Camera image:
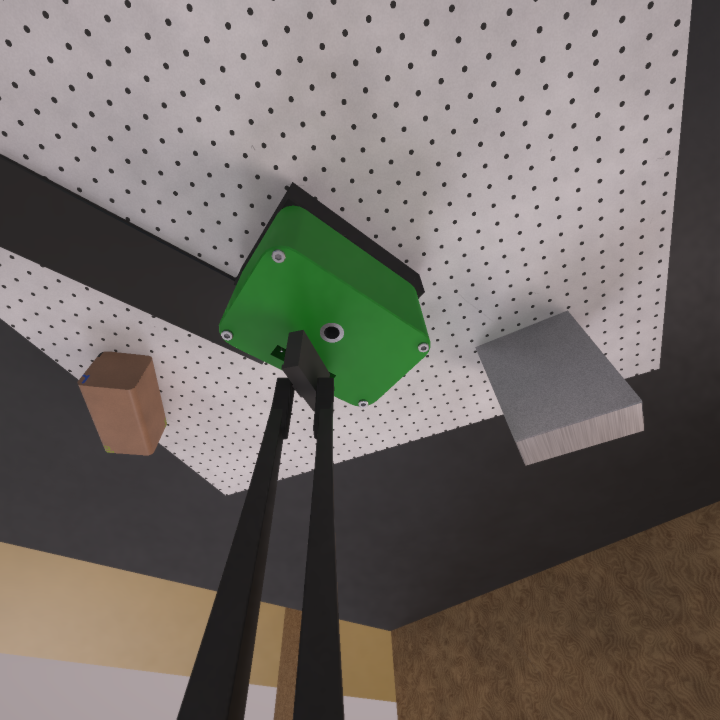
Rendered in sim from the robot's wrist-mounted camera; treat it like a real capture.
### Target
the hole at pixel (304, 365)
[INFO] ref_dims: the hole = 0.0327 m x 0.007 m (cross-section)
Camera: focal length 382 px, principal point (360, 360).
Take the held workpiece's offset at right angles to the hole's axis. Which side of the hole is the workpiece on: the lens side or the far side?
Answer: the lens side
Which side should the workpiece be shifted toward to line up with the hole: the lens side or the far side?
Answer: the far side
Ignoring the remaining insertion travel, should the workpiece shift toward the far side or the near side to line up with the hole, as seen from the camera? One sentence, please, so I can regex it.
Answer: It should shift toward the far side.
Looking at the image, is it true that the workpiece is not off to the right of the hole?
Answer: No
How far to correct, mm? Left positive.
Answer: 2 mm
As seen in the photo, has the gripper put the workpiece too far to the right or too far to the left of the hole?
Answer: It has put it too far to the right.
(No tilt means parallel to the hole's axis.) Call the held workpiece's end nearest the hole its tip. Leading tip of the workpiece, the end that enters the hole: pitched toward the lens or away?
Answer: Toward the lens
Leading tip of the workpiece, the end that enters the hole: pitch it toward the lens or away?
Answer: Away
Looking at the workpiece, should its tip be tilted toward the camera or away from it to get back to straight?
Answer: away
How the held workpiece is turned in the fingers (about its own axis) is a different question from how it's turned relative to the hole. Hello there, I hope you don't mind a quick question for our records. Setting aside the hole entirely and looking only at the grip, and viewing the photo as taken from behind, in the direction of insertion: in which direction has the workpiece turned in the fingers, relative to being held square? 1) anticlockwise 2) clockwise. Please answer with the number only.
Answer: 1
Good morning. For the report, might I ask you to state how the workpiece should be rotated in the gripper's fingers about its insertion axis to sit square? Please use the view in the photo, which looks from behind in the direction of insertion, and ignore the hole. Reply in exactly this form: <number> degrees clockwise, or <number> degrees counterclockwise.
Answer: 18 degrees clockwise
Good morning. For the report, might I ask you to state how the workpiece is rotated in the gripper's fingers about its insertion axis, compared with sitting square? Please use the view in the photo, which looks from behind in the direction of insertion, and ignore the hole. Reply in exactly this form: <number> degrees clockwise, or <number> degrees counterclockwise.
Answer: 18 degrees counterclockwise
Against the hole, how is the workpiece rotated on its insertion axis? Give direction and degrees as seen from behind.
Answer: Clockwise 36°
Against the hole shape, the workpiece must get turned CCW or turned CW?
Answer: CCW
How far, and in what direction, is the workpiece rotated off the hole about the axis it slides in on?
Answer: 36 degrees clockwise
